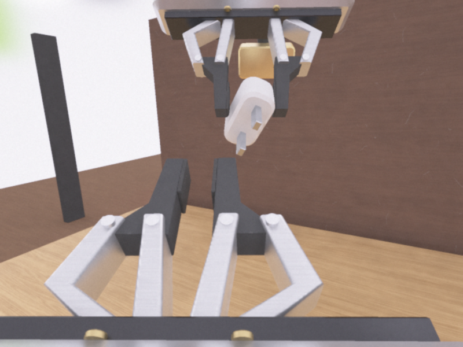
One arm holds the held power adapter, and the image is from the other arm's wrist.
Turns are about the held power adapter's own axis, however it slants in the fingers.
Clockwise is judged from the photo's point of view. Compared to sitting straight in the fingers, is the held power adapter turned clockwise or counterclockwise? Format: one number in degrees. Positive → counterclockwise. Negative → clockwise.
-25

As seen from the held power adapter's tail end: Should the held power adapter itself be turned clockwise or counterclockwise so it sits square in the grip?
clockwise
